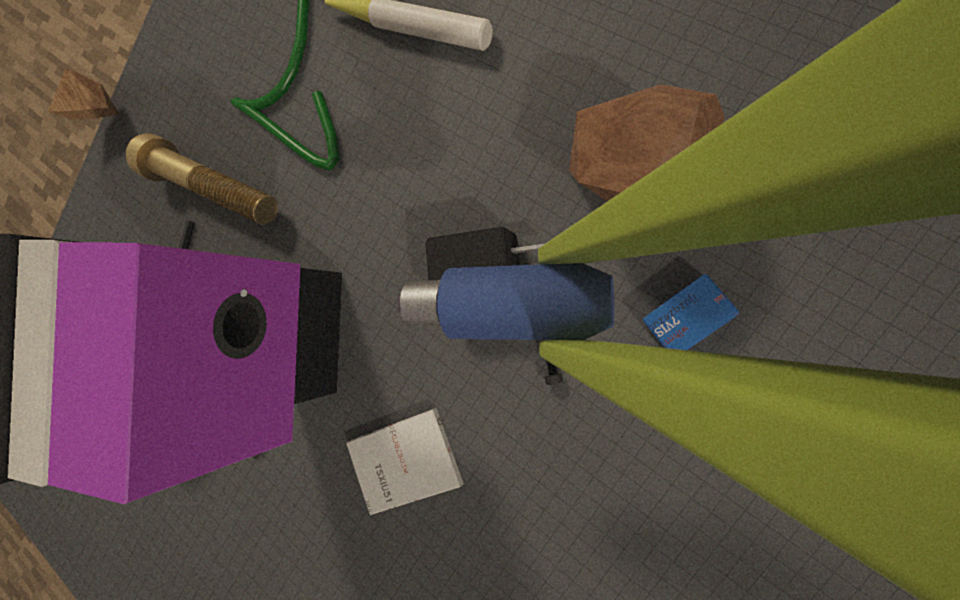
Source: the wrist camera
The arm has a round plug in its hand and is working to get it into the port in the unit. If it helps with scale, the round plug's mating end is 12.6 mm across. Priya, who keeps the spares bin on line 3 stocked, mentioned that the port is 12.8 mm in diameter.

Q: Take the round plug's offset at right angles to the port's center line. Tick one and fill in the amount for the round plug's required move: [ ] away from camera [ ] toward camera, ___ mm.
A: Toward camera, 12 mm
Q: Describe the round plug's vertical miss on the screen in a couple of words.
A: Too far up
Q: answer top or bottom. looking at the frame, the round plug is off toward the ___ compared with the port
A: top
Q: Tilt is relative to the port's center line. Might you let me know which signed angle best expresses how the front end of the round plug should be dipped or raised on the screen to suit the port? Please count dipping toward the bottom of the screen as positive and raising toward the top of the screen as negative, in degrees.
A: -3°
